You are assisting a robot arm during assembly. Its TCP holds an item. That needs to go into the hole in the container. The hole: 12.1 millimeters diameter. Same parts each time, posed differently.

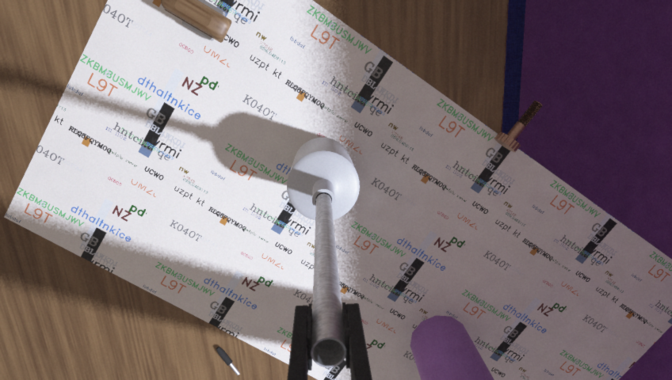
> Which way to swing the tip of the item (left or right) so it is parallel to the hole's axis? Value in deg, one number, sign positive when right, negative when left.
0.0
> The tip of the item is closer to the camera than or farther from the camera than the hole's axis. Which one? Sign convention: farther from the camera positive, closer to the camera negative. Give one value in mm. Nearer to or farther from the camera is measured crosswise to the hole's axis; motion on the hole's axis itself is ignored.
0.0
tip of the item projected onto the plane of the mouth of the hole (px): [323, 200]
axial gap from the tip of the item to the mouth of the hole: 1.7 mm

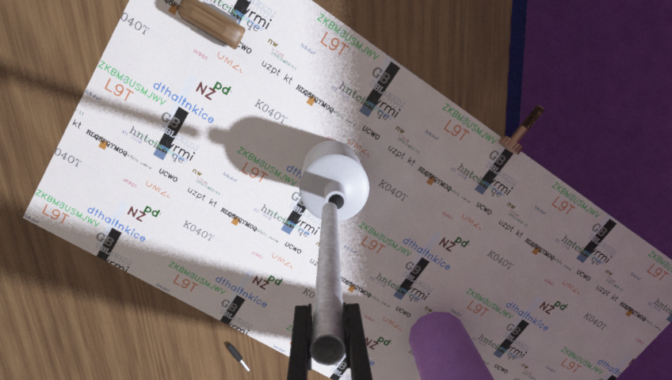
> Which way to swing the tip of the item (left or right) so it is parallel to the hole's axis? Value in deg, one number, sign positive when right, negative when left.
-1.4
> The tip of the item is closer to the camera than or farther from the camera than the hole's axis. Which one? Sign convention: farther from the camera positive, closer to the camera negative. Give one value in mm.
1.3
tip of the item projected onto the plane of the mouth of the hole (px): [329, 204]
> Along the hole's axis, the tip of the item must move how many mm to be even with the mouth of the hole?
Can't tell exactly at this size: probably 8 to 38 mm. A closer look would help.

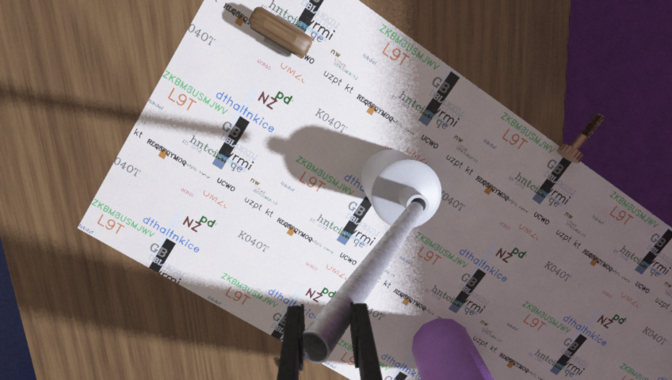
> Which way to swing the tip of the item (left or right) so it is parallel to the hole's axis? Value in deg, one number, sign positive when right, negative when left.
-24.6
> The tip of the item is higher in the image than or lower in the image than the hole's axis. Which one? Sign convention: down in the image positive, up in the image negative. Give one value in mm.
-2.3
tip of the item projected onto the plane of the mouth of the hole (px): [408, 202]
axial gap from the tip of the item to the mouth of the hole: 19.5 mm

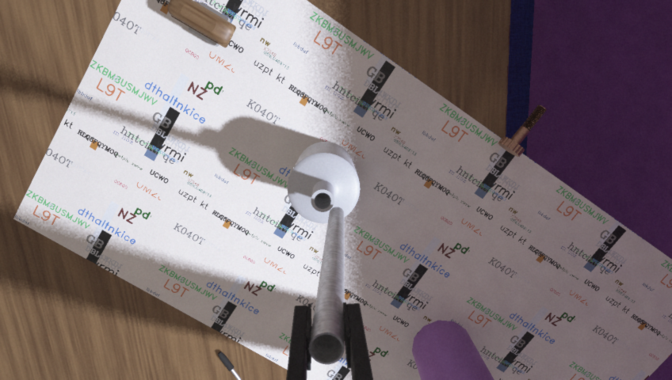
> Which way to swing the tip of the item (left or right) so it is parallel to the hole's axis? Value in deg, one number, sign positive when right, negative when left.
-1.9
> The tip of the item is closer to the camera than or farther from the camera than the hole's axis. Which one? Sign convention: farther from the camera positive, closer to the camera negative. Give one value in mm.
9.2
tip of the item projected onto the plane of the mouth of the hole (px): [336, 213]
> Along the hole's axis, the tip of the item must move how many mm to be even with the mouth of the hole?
Can't tell exactly from nearly end-on: probably 0 to 26 mm. A side view would settle it.

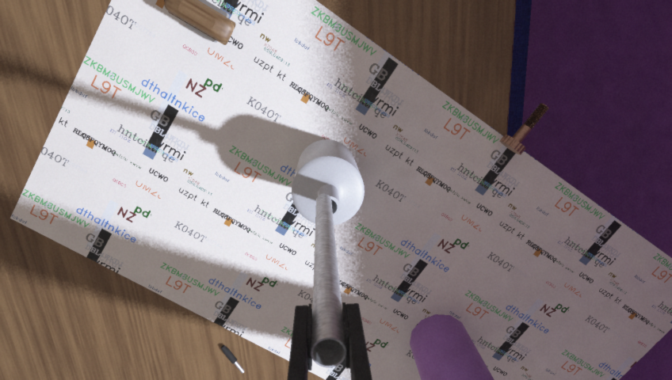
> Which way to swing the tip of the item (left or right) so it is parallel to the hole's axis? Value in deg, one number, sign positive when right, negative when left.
0.4
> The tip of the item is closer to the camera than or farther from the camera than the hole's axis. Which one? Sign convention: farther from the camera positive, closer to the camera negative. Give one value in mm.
-4.9
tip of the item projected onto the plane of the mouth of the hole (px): [323, 200]
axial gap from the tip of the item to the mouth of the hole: 0.3 mm

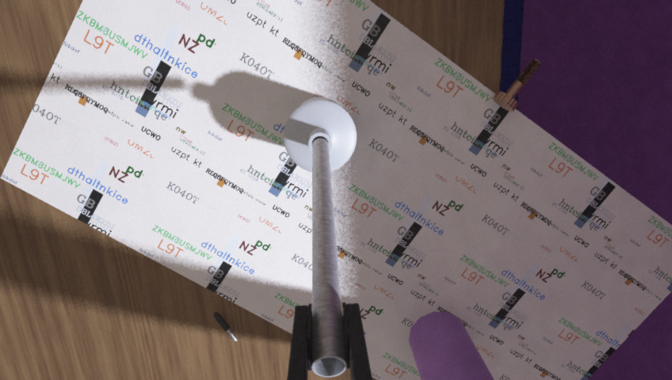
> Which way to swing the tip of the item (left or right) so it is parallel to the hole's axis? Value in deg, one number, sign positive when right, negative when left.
0.7
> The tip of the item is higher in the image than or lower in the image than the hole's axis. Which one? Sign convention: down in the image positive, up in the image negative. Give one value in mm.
-1.6
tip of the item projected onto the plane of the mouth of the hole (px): [320, 142]
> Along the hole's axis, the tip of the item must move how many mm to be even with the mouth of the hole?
Can't tell exactly from nearly end-on: probably 12 to 41 mm. A side view would settle it.

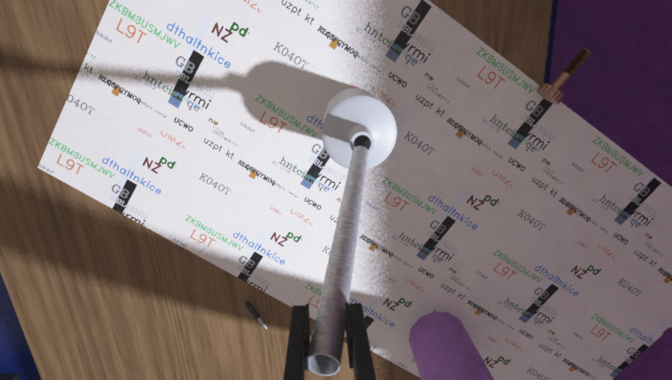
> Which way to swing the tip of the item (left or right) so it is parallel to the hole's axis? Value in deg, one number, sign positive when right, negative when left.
-7.3
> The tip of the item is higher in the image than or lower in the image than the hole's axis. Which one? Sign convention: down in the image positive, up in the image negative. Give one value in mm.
4.7
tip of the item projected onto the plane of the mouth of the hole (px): [359, 150]
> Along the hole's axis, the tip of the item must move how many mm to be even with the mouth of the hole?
Can't tell exactly from nearly end-on: probably 4 to 32 mm. A side view would settle it.
